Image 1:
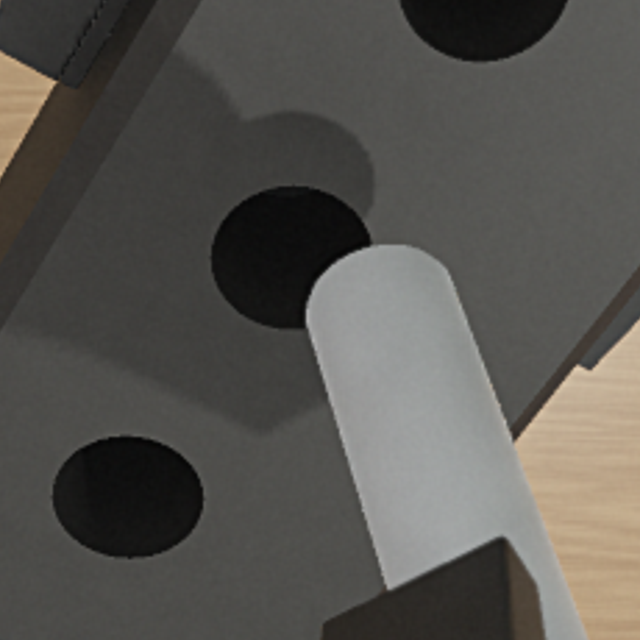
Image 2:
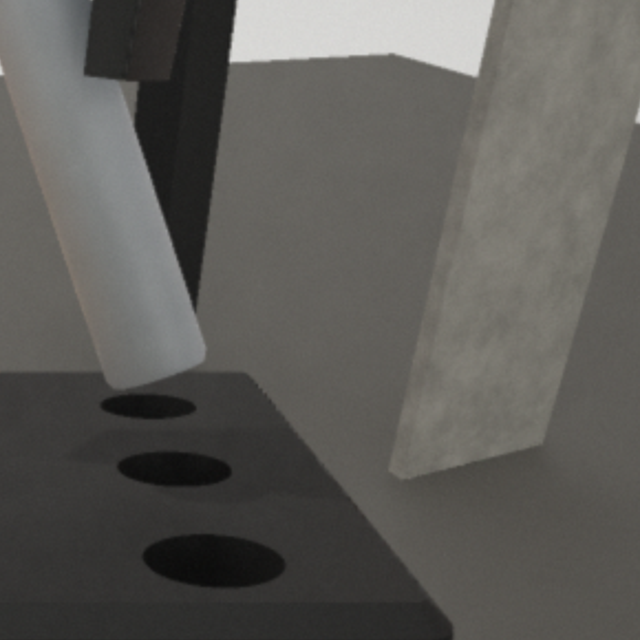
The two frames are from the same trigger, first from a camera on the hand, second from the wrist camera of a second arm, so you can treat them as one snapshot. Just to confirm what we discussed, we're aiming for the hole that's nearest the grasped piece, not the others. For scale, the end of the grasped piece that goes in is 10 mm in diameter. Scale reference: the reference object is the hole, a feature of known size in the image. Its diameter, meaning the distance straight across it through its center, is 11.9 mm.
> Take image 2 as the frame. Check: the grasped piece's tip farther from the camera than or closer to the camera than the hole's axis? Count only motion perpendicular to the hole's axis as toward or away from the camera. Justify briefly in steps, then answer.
Image 2: tip at (159, 374), hole at (174, 468)
Image 1: tip at (375, 292), hole at (292, 259)
Let g be the gap along the axis, d the offset away from image 2's camera, and s the offset to the right in image 2
s ≈ -1.9 mm
In image 2 it looks 9.0 mm out along the axis: 0.95 g + 0.31 d = 9.0
In image 1 it looks 5.4 mm across the axis (right is positive): -0.67 d - 0.75 s = 5.4
Solving: g = 11.4 mm, d = -5.9 mm
=> Closer

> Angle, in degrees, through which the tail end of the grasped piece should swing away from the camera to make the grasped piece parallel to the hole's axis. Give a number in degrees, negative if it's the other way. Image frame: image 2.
-7
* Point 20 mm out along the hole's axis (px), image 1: (299, 407)
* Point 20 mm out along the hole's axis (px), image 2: (181, 276)
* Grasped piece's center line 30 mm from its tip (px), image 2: (59, 73)
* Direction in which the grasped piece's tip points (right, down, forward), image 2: [0.33, 0.94, 0.10]
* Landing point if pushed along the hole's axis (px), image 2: (155, 486)
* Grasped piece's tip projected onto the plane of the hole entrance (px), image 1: (365, 215)
